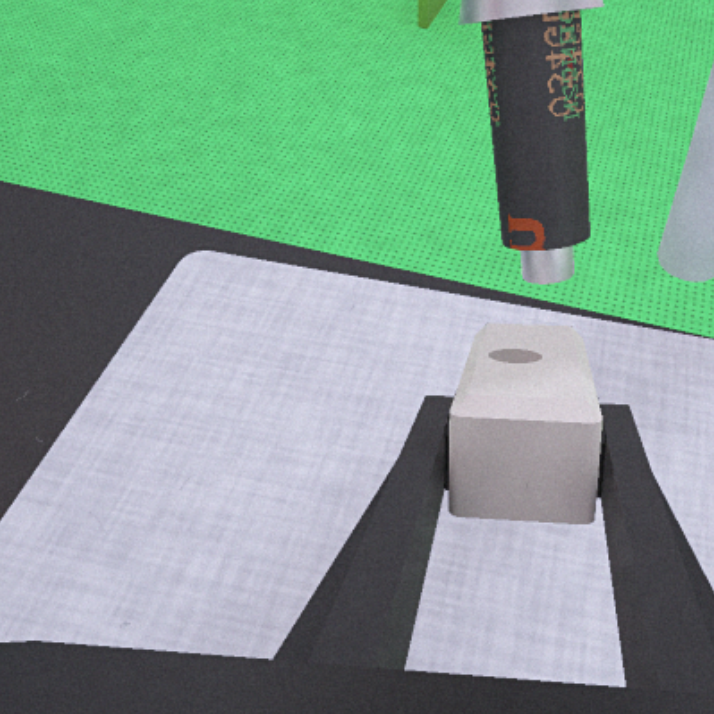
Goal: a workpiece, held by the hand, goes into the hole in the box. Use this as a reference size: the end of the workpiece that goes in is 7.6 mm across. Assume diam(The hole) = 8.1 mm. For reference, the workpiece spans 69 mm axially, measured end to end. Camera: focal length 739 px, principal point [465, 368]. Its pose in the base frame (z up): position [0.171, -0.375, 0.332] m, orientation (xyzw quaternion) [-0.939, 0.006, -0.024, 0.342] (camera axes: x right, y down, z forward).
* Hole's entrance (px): [515, 355]
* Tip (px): [548, 276]
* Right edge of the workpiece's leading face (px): [574, 274]
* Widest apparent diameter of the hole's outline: 54 px
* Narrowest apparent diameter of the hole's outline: 14 px
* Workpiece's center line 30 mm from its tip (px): [533, 53]
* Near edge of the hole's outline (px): [514, 363]
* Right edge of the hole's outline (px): [542, 357]
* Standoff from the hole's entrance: 0.0120 m
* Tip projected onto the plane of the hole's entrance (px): [544, 355]
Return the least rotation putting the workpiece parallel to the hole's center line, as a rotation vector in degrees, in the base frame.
[-8, 7, -4]
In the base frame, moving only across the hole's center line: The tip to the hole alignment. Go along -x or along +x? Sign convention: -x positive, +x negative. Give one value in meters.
0.0044
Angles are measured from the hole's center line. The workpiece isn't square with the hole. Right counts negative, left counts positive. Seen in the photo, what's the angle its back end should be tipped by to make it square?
-7°
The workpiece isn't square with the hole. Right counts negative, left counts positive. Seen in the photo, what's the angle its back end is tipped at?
7°
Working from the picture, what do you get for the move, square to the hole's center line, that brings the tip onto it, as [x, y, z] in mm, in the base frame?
[-4.4, -0.2, 0.1]
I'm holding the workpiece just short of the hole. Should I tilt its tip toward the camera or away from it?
Toward the camera.
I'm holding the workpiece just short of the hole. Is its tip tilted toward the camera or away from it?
Away from the camera.
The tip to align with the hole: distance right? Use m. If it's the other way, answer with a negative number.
-0.0043
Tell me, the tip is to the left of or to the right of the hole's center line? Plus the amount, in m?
Right, 0.0043 m
